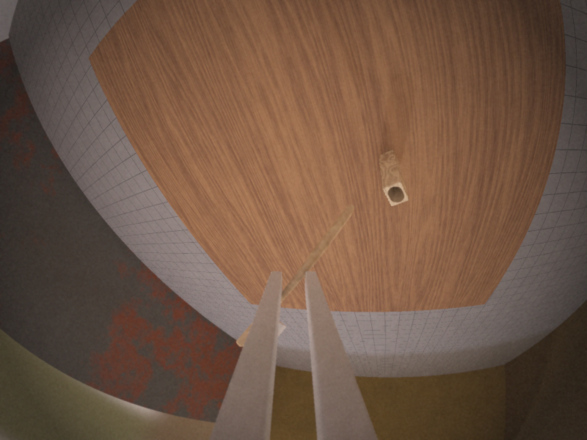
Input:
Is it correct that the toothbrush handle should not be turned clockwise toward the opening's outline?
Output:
Yes
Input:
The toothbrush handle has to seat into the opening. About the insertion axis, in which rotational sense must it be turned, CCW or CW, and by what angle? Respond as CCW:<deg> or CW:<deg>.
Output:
CCW:36.9
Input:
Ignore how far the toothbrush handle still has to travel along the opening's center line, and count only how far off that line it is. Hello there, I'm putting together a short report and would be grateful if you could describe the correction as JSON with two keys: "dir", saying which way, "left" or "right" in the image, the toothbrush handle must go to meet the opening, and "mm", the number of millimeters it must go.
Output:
{"dir": "right", "mm": 27.4}
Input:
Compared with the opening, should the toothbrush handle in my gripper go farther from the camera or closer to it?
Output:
It should go closer to the camera.
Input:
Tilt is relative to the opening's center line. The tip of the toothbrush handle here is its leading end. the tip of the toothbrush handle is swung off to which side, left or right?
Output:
right
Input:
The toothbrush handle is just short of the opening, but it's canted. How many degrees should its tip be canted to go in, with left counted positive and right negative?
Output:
+29.7°
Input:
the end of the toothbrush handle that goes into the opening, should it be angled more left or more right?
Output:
left
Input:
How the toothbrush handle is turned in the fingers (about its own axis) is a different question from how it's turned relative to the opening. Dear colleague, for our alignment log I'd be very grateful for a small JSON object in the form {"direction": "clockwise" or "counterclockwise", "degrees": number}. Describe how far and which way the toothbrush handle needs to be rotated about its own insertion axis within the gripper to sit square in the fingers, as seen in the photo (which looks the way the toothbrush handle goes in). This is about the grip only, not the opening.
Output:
{"direction": "clockwise", "degrees": 10.8}
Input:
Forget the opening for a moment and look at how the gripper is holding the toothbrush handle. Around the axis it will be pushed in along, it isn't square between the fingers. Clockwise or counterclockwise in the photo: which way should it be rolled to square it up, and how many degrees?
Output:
clockwise, 10.8 degrees
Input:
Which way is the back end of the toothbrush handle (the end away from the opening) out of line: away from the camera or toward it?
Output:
Away from the camera
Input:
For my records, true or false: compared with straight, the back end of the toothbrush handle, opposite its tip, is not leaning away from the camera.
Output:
False
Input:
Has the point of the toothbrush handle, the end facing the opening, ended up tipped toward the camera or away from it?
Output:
Toward the camera
